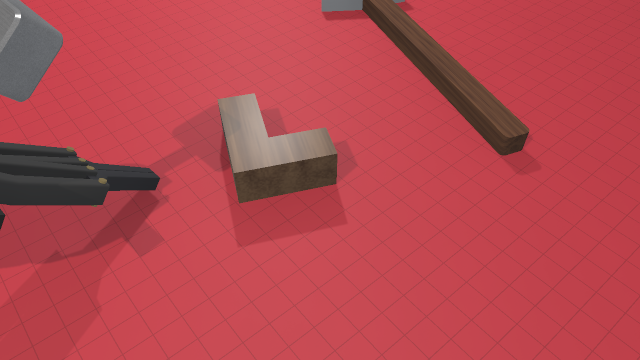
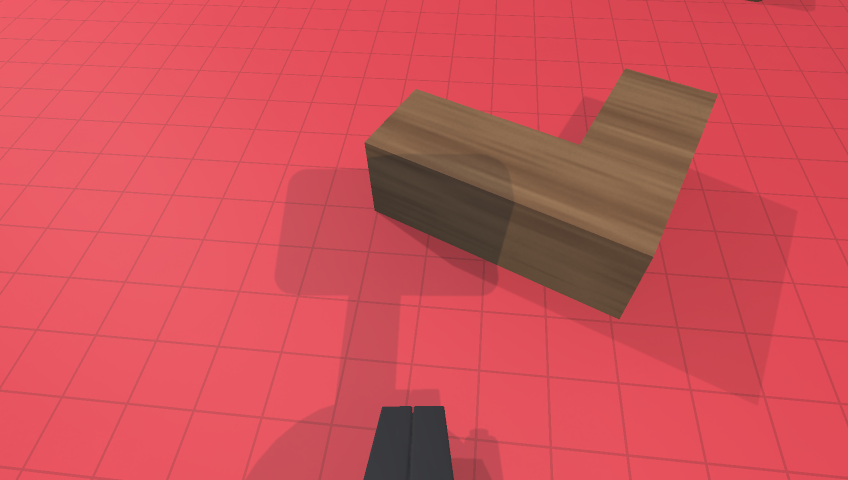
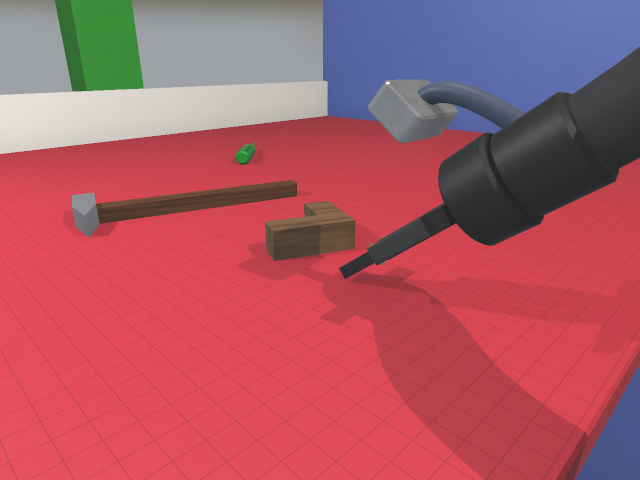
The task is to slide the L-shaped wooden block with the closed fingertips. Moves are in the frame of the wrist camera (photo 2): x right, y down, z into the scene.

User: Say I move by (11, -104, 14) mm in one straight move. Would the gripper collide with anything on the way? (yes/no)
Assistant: no

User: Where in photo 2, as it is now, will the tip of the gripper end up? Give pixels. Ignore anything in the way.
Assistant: (456, 9)

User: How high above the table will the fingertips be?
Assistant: 59 mm
